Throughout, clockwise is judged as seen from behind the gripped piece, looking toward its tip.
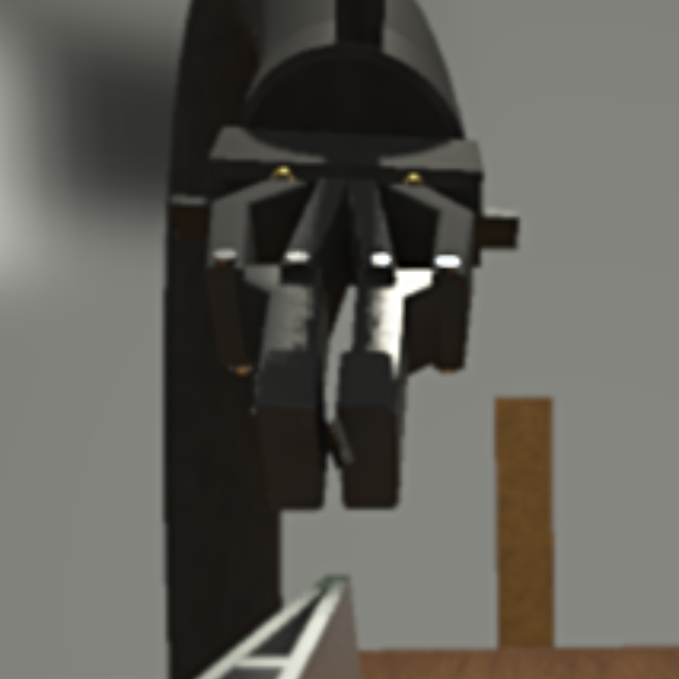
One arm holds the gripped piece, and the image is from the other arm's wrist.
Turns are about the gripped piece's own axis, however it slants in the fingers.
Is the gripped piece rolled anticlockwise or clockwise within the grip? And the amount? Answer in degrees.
Clockwise, 18°
